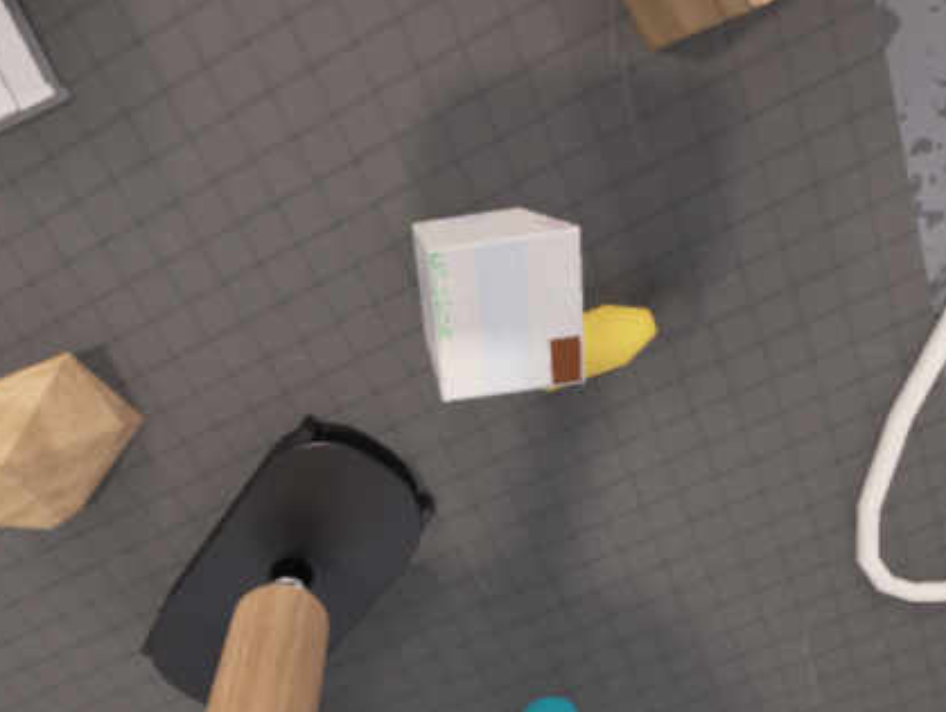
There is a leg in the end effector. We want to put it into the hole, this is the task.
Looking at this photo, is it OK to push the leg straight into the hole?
Yes. It's lined up and straight, so guide it straight in.
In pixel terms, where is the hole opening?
[291, 576]
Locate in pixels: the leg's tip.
[287, 594]
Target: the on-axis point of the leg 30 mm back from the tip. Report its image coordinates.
[269, 679]
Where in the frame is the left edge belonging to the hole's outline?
[270, 571]
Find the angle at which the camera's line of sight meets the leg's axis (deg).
35 degrees
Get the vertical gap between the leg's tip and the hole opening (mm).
7.9 mm
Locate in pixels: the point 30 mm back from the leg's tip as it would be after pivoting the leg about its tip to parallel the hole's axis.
[269, 679]
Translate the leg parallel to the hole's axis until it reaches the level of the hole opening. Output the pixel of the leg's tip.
[291, 576]
